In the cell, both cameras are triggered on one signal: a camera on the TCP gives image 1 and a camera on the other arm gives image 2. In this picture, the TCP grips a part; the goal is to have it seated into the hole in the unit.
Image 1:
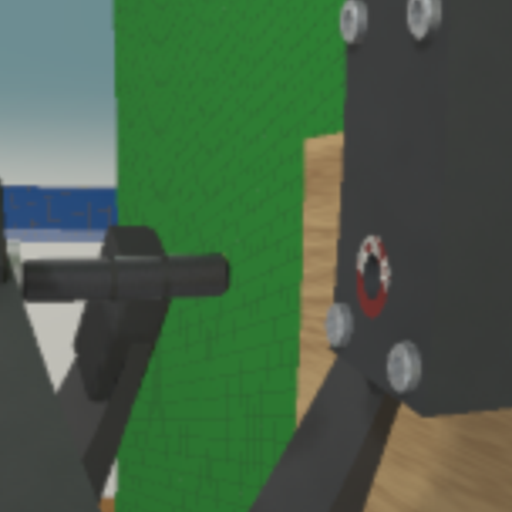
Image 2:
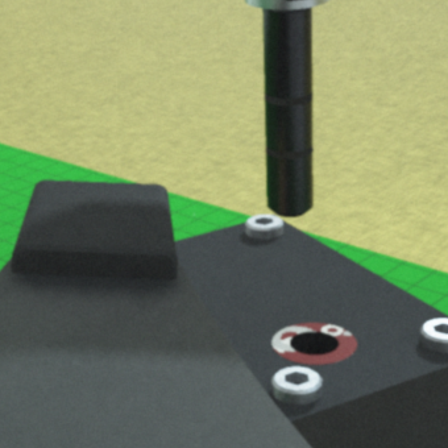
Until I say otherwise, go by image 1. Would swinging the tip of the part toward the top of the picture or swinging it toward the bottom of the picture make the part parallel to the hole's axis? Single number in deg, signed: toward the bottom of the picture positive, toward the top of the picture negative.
+2

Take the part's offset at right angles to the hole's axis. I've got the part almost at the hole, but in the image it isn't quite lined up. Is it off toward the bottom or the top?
top

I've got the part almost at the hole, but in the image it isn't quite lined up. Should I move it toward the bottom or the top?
bottom

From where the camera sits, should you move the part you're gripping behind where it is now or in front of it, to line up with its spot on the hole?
In front

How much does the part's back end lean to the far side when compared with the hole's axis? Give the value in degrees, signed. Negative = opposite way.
+1
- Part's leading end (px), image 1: (227,274)
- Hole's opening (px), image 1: (372,276)
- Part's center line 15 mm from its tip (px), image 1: (124,278)
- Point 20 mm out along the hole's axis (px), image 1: (242,280)
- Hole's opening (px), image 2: (314,343)
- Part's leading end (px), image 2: (290,210)
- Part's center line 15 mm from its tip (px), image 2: (288,108)
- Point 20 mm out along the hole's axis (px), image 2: (311,215)
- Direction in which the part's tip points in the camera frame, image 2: [0.07, 0.94, 0.35]
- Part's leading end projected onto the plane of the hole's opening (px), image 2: (293,348)
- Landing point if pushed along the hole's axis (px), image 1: (363,270)

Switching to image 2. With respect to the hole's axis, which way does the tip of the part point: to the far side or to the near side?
Far side
